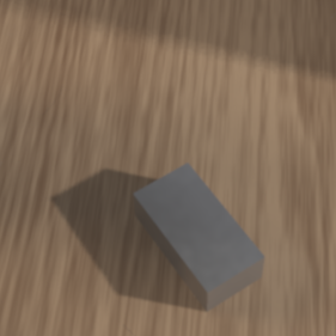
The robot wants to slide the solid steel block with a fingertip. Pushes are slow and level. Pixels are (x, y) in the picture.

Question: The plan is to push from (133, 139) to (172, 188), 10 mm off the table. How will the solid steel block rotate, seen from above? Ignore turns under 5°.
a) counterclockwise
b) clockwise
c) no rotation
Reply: c
